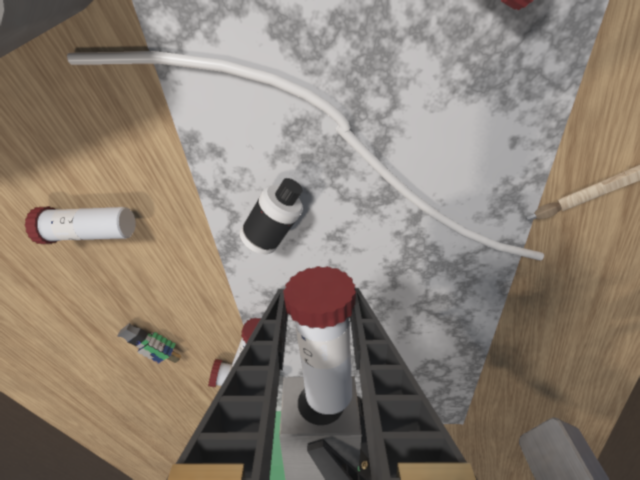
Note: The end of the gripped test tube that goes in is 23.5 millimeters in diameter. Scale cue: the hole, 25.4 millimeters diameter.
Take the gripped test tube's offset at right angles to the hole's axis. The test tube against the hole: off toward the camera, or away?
toward the camera
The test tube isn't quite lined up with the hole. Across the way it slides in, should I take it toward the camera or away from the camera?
away
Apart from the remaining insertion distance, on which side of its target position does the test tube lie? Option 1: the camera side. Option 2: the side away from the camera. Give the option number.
1
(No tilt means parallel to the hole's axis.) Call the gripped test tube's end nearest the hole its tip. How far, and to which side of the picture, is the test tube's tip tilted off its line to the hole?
3° to the right
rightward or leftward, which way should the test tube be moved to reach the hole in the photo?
leftward
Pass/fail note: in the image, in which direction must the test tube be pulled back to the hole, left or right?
Left
